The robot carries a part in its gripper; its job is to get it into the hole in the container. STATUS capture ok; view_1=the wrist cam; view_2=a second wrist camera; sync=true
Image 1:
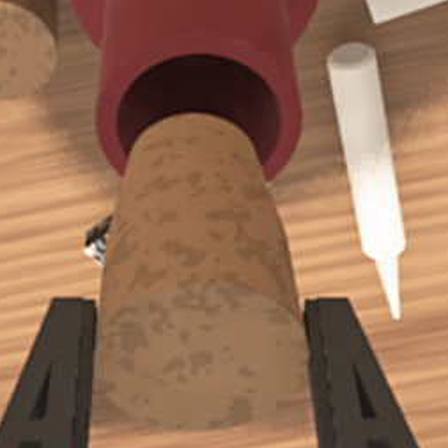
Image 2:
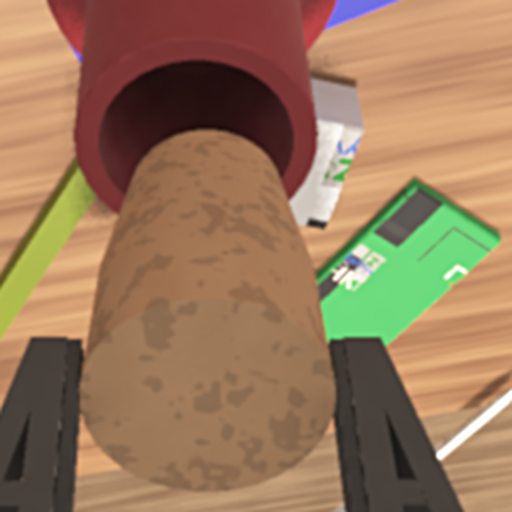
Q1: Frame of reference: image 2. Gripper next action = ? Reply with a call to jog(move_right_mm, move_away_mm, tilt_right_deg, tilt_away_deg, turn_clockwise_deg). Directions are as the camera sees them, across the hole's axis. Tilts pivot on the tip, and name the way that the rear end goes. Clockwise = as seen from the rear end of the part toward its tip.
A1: jog(-1.1, -0.3, 1, 3, 0)
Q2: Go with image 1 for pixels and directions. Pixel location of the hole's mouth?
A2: (199, 125)
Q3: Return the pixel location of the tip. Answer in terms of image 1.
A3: (192, 165)
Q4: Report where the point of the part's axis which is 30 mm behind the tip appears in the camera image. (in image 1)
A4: (199, 319)
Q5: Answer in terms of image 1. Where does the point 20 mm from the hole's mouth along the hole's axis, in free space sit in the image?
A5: (201, 207)
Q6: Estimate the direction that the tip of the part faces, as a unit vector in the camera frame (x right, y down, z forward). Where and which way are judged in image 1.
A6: [-0.04, -0.62, 0.78]
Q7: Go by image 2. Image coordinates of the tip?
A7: (206, 194)
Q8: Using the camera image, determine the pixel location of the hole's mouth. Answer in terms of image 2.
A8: (196, 143)
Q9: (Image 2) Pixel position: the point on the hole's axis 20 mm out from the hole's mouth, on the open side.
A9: (198, 240)
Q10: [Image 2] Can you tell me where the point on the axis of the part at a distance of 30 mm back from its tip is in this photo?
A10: (207, 354)
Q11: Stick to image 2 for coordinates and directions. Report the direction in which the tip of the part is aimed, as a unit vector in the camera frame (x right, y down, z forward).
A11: [-0.01, -0.54, 0.84]
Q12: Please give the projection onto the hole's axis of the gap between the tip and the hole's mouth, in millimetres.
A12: 10.7 mm
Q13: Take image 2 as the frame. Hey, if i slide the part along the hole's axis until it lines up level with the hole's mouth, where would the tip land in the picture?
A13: (204, 145)
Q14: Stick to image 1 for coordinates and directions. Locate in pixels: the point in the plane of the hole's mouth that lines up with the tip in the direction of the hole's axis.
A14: (191, 123)
